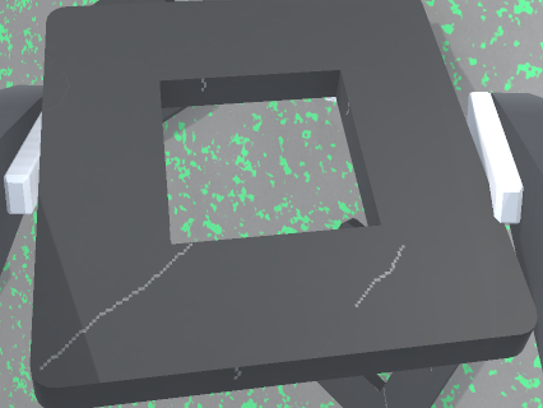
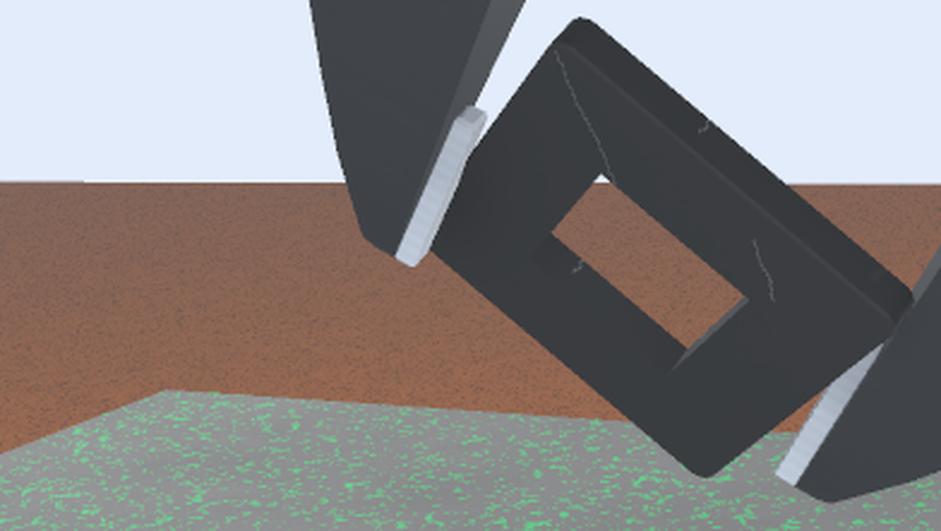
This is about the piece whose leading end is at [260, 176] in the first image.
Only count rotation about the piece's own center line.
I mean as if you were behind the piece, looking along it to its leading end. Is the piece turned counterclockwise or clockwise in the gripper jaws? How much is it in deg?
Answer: 11° counterclockwise

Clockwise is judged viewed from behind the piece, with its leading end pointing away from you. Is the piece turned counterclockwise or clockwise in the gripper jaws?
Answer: counterclockwise

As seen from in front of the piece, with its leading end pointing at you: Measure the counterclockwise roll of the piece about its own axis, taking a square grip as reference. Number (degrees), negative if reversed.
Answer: -11
